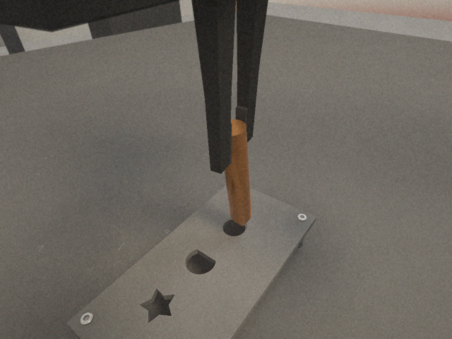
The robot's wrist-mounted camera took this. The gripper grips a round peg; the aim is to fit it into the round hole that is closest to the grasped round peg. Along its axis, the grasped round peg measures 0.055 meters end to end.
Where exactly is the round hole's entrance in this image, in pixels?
[234, 226]
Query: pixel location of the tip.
[241, 221]
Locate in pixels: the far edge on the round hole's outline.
[233, 218]
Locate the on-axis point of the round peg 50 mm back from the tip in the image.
[233, 138]
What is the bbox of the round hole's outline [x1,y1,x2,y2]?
[222, 218, 245, 235]
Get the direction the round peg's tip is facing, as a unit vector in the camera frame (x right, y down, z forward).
[0.10, 0.73, 0.68]
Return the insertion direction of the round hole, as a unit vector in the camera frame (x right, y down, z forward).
[0.04, 0.81, 0.59]
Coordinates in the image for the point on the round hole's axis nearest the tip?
[233, 216]
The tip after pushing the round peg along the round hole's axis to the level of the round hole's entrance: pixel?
[242, 232]
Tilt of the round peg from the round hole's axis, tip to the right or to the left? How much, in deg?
right, 3°
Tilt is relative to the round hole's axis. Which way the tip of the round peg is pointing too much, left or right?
It points too much to the right.
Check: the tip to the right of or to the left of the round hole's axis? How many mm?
right, 4 mm
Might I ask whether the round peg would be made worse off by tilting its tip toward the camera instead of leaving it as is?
No
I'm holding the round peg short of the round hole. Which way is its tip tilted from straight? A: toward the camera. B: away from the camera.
B
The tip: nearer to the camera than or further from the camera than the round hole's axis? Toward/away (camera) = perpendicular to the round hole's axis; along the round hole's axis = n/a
nearer
